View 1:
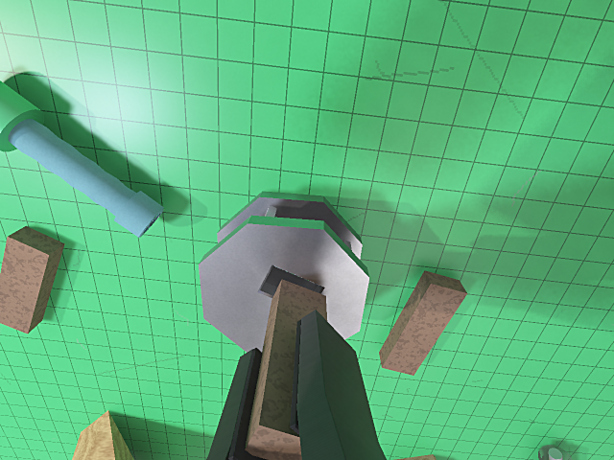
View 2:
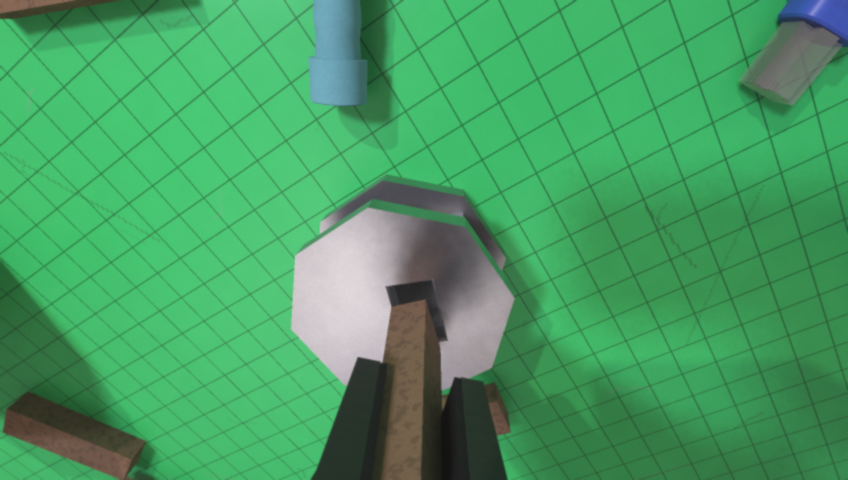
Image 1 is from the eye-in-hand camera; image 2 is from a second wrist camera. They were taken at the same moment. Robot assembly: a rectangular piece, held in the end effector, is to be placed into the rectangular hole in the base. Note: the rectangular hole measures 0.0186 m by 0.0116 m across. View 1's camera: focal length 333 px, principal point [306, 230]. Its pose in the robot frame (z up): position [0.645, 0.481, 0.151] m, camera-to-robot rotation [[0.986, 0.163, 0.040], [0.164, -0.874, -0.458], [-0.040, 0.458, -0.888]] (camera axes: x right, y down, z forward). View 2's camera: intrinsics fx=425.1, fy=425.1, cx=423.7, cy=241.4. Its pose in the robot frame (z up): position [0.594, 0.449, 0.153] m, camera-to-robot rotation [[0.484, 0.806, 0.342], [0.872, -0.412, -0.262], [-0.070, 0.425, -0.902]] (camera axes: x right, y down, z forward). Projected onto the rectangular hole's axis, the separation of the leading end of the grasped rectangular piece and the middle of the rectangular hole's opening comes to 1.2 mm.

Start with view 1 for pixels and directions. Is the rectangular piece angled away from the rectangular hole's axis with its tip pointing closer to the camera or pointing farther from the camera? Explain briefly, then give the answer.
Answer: Tip at [298, 297]
50 mm back along its center line: [289, 442]
If it were straight, that would be at [284, 449]
The difference has a component of 7.3 px closer to the camera
At about 2.81 px/mm, that's 7.3 / 2.81 = 2.6 mm
Its back end leans asin(2.6 / 50) = 3° that way, so its tip points farther from the camera
=> farther
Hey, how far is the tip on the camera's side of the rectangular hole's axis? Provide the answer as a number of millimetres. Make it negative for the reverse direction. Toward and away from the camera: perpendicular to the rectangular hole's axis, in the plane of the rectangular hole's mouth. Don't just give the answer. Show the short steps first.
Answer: View 1: tip at [298, 297], rectangular hole at [290, 289]
View 2: tip at [416, 328], rectangular hole at [417, 314]
Let g be the gap along the axis, d the offset away from view 1's camera, and s the offset to the right in view 1
s ≈ 3.0 mm
In view 1 it looks 2.4 mm out along the axis: 0.61 g + 0.79 d - 0.02 s = 2.4
In view 2 it looks 0.3 mm across the axis (right is positive): -0.77 d + 0.64 s = 0.3
Solving: g = 1.3 mm, d = 2.1 mm
=> -2.1
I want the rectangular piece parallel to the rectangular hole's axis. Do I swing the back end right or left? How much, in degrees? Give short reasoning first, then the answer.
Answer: Tip at [298, 297]
50 mm back along its center line: [289, 442]
If it were straight, that would be at [284, 449]
The difference has a component of 4.0 px right
At about 4.78 px/mm, that's 4.0 / 4.78 = 0.8 mm
Its back end leans asin(0.8 / 50) = 1° that way, so its tip points left
=> left, 1 degree
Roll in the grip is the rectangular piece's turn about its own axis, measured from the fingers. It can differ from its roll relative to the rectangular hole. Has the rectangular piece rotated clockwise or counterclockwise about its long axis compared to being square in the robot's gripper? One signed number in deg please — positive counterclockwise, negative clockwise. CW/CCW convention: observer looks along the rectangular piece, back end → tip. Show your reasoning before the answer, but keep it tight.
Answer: Across its tip, its midline runs from [276, 289] to [320, 305]
Square in the fingers, that would run from [283, 282] to [313, 313]
So it's rolled about 28° counterclockwise
=> 28
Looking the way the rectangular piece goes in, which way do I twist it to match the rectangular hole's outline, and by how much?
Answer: Clockwise, 3°
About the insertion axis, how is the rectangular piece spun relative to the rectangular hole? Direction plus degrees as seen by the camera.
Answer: CCW 3°
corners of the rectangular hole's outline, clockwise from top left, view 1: [273, 266], [322, 288], [307, 311], [259, 291]
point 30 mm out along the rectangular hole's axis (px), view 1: [281, 359]
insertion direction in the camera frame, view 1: [0.04, -0.46, 0.89]
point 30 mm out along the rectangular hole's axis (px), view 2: [405, 399]
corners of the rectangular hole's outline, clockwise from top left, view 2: [388, 287], [431, 281], [445, 339], [404, 344]
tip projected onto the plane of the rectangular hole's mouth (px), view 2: [416, 325]
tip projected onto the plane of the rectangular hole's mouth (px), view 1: [298, 295]
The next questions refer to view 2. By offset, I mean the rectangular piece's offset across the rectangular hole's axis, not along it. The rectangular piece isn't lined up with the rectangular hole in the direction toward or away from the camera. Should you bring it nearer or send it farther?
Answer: Nearer
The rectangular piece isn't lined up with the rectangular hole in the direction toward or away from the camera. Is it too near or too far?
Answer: Too far
